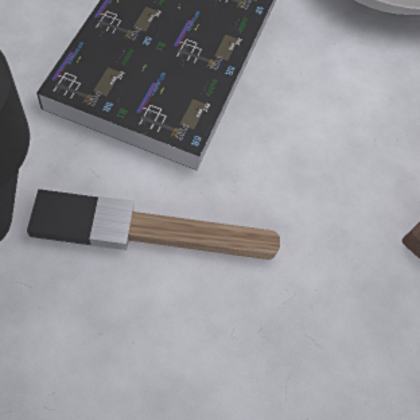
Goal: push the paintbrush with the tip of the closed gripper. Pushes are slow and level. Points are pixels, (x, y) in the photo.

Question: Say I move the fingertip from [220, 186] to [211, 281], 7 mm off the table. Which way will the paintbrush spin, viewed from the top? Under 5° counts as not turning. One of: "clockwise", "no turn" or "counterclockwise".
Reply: clockwise
